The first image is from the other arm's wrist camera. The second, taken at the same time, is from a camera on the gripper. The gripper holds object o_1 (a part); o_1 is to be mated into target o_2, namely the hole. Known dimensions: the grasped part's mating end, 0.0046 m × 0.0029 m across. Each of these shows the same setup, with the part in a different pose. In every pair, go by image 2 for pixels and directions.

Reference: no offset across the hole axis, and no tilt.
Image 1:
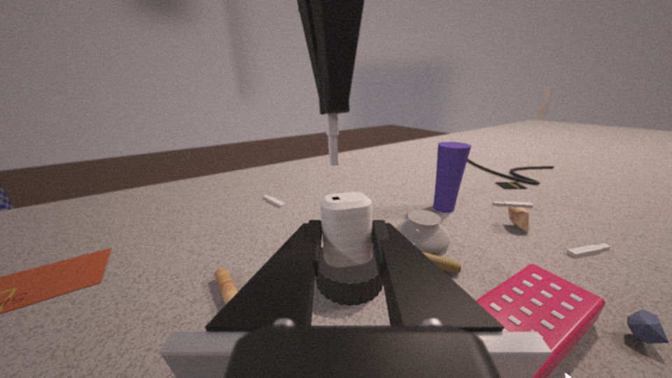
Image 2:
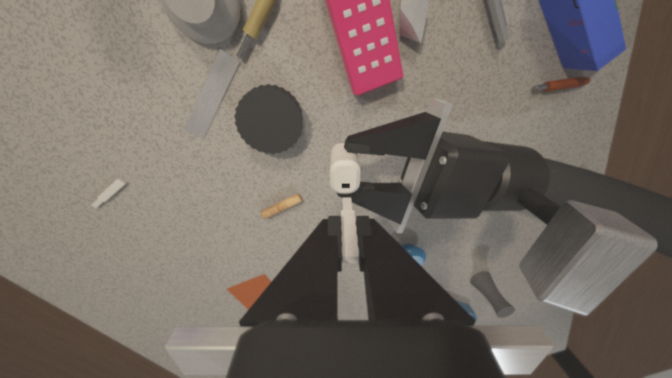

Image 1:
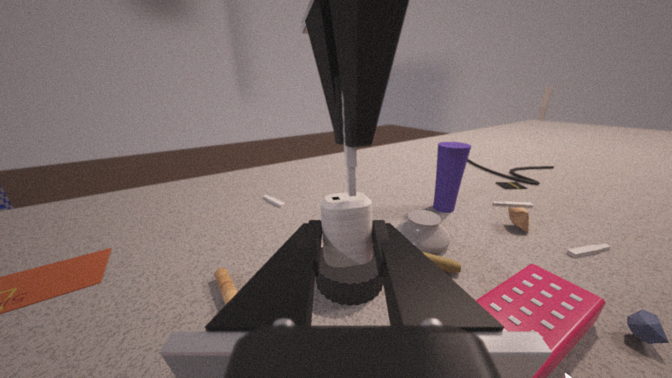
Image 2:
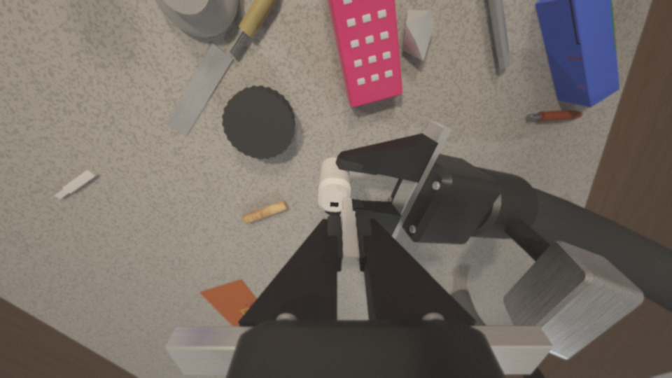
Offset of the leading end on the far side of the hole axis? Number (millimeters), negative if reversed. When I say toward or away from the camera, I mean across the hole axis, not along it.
-4.9
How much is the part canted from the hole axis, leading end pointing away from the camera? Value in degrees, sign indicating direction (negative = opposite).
0.0
